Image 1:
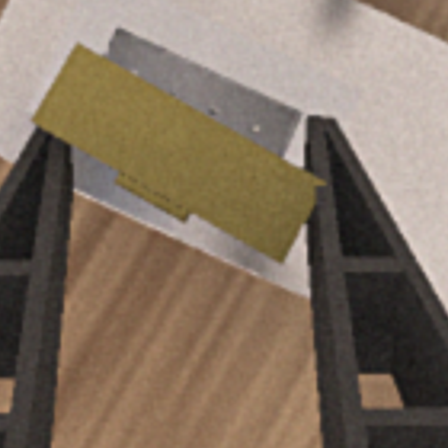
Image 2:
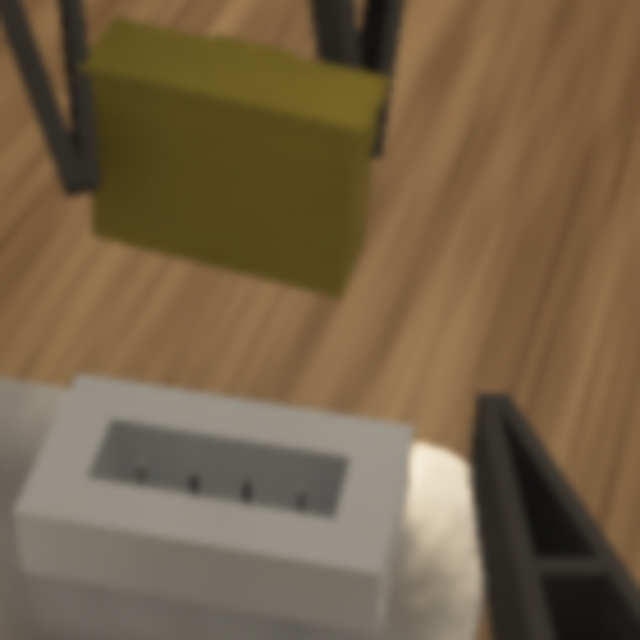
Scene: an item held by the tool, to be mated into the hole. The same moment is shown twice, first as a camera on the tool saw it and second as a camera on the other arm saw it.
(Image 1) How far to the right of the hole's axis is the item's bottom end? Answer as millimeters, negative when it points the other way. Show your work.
Leading end at (179, 162), hole at (196, 100)
Gap along the axis ≈ 24.6 mm
Pushed straight in, it lands at (172, 160)
Its miss has a component of 23.5 px to the left
Scale that way ≈ 7.55 px/mm
Offset = 23.5 / 7.55 = 3.1 mm
So: -3.1
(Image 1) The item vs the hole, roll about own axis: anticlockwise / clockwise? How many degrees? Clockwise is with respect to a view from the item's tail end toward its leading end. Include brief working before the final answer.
Across its leading end, its midline runs from (77, 104) to (282, 220)
Matched to the hole, that would run from (72, 112) to (287, 211)
So it's rolled about 5° clockwise
So: clockwise, 5°
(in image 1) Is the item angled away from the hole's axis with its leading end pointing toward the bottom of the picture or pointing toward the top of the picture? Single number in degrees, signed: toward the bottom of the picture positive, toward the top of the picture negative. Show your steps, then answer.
Leading end at (179, 162)
20 mm back along its center line: (178, 152)
If it were straight, that would be at (187, 163)
The difference has a component of 10.3 px toward the top of the picture
At about 10.13 px/mm, that's 10.3 / 10.13 = 1.0 mm
Its tail end leans asin(1.0 / 20) = 3° that way, so its leading end points toward the bottom of the picture
So: 3
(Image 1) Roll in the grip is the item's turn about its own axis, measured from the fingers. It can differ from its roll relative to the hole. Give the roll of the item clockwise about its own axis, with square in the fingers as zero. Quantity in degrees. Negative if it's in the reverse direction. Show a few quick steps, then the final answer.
Across its leading end, its midline runs from (77, 104) to (282, 220)
Square in the fingers, that would run from (60, 162) to (297, 161)
So it's rolled about 29° clockwise
So: 29
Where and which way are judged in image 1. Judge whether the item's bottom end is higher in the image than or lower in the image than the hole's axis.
lower
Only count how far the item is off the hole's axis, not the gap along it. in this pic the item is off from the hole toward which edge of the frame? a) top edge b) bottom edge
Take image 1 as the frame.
b
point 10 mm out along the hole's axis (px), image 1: (200, 97)
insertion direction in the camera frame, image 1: [-0.09, 0.18, 0.98]
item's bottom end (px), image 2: (228, 244)
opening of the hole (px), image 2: (219, 467)
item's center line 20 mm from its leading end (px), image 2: (234, 90)
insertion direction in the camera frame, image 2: [0.00, 0.81, 0.59]
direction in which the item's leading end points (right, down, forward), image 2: [-0.06, 0.78, 0.62]
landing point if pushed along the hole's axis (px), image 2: (234, 411)
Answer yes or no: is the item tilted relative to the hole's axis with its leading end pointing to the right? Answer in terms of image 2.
no
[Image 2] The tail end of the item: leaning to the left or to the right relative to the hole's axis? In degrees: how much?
right, 3°
